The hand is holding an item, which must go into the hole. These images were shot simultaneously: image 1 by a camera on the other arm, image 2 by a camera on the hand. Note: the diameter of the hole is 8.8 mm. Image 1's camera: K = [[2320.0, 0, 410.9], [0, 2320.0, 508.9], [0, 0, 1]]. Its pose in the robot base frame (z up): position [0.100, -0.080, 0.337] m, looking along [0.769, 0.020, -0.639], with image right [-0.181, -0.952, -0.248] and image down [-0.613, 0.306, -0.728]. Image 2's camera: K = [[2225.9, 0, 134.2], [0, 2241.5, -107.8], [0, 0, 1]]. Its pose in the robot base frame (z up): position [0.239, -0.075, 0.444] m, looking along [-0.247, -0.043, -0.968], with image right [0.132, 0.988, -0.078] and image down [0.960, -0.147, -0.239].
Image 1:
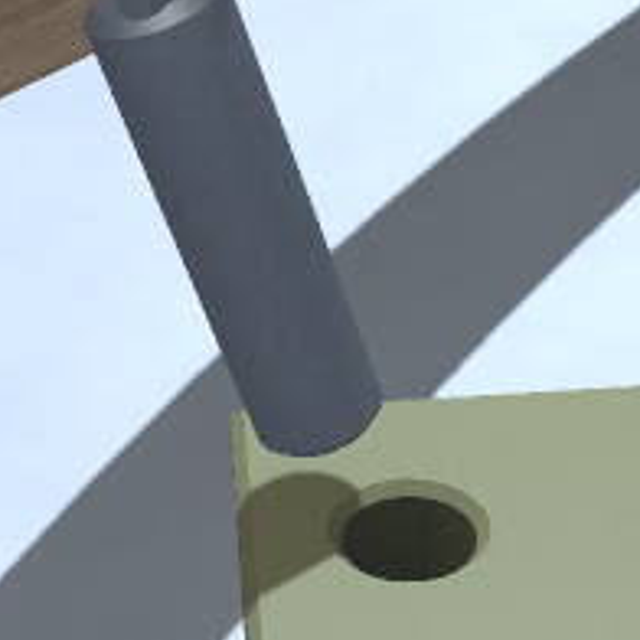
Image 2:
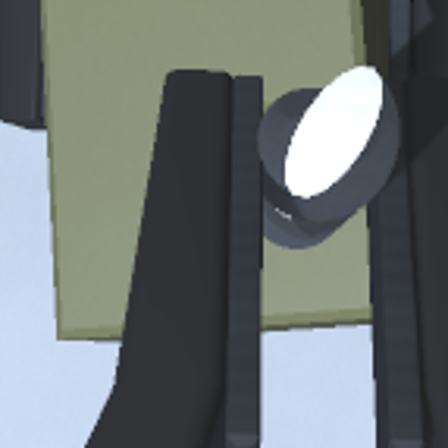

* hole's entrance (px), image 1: (408,529)
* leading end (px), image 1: (323,423)
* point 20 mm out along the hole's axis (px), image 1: (408,262)
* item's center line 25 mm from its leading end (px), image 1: (188,85)
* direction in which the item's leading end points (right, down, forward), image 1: [0.29, 0.75, 0.60]
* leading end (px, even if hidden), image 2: (295,200)
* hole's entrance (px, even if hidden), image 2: (254,158)
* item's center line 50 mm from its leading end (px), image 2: (319,157)
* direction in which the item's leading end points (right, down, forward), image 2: [0.04, 0.19, 0.98]
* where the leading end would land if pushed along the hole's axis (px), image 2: (311,204)
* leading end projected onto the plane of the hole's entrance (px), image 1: (325,490)
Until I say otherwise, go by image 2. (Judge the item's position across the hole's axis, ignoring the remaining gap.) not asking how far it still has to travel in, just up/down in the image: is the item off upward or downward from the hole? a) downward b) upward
a
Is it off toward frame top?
No
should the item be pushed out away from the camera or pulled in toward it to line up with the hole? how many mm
pushed out away from the camera, 6 mm
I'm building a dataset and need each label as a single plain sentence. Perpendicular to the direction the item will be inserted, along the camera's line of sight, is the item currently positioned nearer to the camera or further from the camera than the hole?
It is positioned nearer to the camera.
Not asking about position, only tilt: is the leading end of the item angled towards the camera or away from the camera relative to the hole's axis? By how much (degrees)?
away, 16 degrees
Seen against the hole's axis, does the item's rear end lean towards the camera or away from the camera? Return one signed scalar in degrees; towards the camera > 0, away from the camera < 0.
16
